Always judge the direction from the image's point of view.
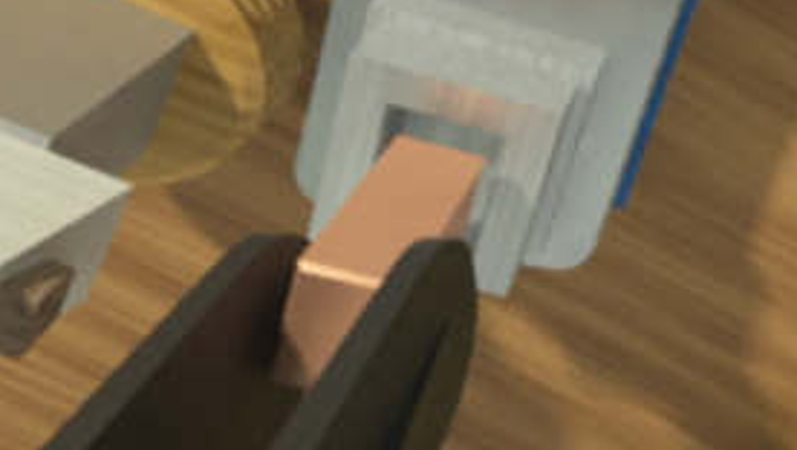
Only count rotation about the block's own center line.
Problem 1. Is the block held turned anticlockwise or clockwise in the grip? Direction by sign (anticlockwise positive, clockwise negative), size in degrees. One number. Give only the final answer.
-17

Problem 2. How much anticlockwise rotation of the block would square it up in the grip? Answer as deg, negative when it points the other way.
17
